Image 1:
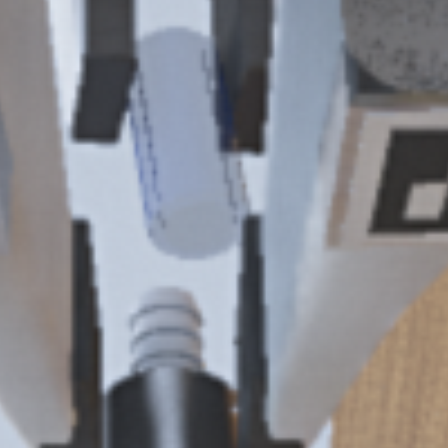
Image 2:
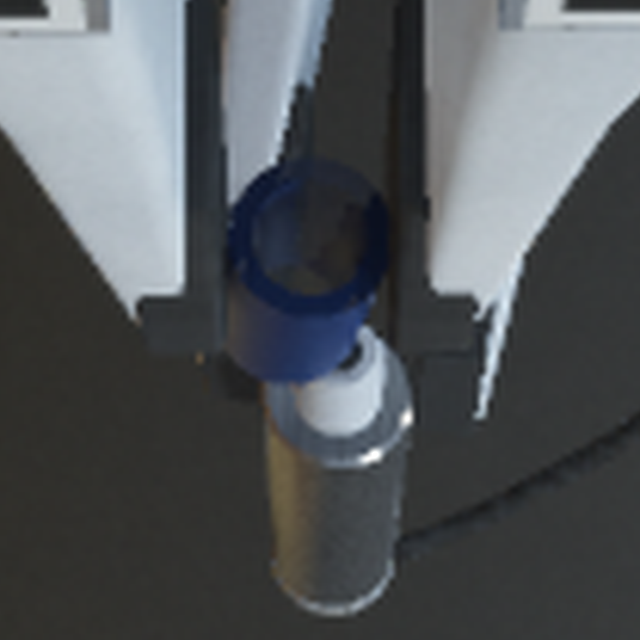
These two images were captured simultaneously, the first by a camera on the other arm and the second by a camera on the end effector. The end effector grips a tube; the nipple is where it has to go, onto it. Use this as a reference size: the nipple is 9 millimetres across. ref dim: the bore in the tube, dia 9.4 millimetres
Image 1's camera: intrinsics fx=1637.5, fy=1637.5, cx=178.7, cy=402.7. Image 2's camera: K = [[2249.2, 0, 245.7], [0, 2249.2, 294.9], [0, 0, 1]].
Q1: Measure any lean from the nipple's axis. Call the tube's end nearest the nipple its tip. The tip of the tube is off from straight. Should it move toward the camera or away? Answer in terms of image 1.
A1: away

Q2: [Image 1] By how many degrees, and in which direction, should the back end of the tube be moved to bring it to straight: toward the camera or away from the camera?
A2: 7°, toward the camera

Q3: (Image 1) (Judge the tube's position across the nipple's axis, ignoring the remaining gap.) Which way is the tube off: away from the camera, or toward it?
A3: away

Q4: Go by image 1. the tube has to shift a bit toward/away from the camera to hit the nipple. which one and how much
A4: toward, 1 mm

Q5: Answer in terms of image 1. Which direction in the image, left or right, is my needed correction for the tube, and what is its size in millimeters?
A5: Left, 5 mm

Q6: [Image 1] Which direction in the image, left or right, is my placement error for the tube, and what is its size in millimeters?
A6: Right, 5 mm

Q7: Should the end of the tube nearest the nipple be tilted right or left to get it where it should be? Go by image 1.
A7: left

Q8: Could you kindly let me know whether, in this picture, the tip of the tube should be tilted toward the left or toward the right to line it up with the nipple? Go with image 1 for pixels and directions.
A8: The tip should be tilted toward the left.

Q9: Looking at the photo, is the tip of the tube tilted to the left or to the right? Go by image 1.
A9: To the right.
